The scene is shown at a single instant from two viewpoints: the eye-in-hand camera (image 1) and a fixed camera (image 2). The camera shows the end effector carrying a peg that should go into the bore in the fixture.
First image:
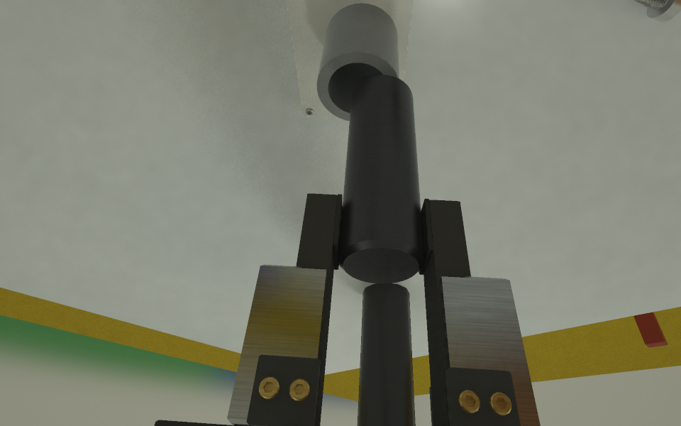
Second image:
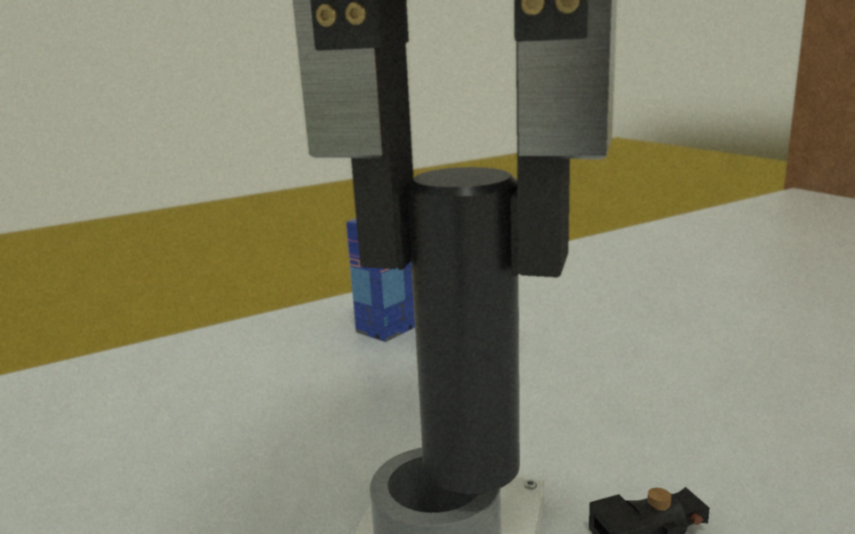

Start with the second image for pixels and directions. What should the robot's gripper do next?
Move the peg 12.1 mm left and 3.5 mm to the far side. Then slide it straight in.
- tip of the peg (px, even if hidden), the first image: (381, 99)
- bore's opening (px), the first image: (357, 90)
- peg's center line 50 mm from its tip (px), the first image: (381, 172)
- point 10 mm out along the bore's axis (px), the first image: (357, 102)
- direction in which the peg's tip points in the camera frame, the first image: [0.06, -0.81, 0.59]
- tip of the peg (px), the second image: (471, 469)
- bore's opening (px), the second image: (435, 482)
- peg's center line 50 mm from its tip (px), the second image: (466, 326)
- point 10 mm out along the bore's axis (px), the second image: (433, 456)
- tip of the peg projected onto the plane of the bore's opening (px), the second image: (472, 487)
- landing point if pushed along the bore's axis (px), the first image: (381, 91)
